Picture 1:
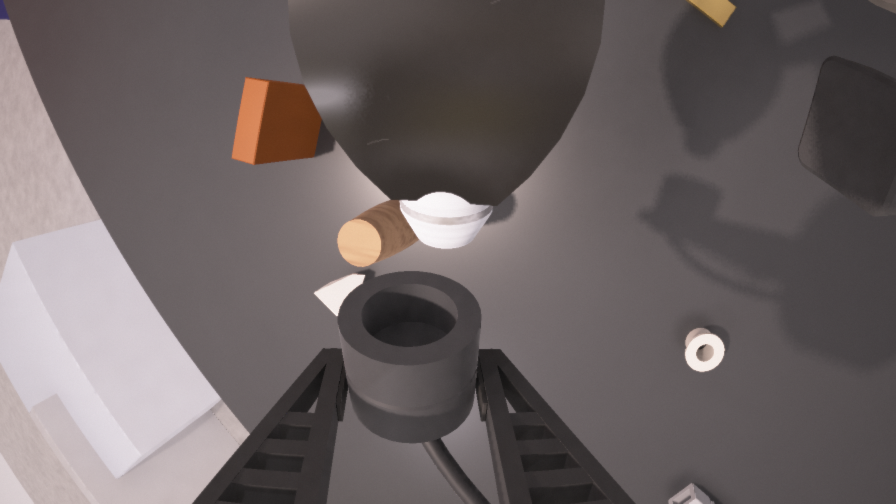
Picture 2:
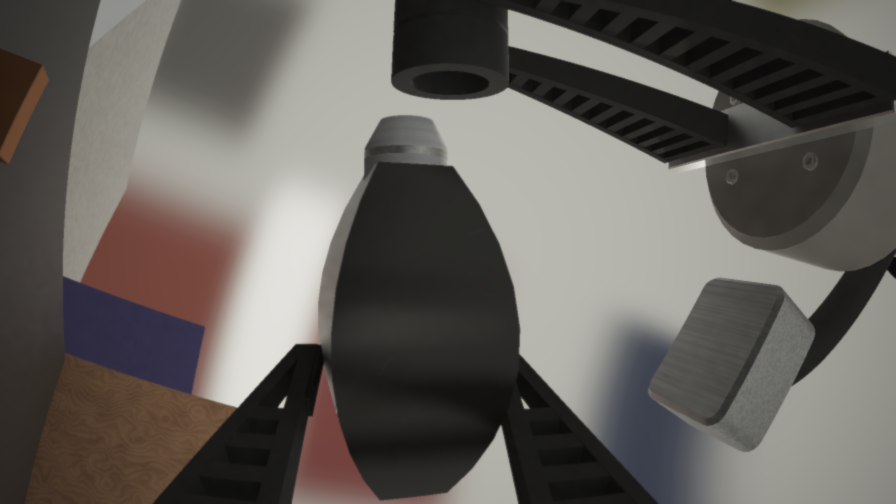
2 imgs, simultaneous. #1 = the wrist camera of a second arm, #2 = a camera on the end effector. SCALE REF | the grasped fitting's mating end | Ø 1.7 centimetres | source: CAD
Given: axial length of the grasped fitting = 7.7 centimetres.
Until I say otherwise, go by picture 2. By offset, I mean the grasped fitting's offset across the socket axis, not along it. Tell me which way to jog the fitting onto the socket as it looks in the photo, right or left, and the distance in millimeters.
Right, 9.1 millimeters
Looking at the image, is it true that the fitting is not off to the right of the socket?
Yes
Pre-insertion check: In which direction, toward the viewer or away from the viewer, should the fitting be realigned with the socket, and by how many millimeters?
Away from the viewer, 8.3 mm
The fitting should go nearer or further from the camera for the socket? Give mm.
Further, 8.3 mm.
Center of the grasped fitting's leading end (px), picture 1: (445,232)
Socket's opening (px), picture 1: (409,313)
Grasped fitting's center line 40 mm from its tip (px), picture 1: (451,15)
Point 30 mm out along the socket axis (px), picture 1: (405,161)
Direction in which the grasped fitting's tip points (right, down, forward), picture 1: [-0.02, 0.83, 0.55]
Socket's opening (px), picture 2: (450,83)
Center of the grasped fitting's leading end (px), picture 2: (406,121)
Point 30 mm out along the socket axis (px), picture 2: (448,215)
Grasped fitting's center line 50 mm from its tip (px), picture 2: (403,364)
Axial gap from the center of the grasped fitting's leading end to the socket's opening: 11.2 mm
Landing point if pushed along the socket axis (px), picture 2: (408,70)
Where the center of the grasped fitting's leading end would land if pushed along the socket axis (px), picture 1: (444,279)
